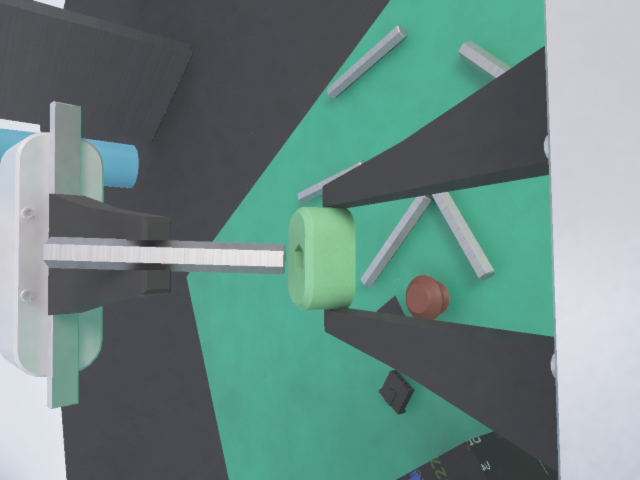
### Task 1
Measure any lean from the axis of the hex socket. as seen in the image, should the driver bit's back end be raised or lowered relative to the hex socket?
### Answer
it should be lowered.

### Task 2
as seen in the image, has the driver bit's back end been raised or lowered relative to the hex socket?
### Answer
it's been raised.

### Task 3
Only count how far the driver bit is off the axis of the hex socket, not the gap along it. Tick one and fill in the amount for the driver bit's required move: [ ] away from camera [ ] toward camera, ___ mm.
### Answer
Toward camera, 2 mm

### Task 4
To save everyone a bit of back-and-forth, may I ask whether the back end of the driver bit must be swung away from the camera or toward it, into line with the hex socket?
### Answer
Toward

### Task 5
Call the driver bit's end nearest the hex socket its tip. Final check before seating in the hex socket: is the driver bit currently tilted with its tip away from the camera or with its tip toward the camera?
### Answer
It is tilted with its tip 18° toward the camera.

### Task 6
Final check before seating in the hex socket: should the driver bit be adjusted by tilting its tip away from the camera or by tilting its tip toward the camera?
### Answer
It should be adjusted by tilting its tip 18° away from the camera.
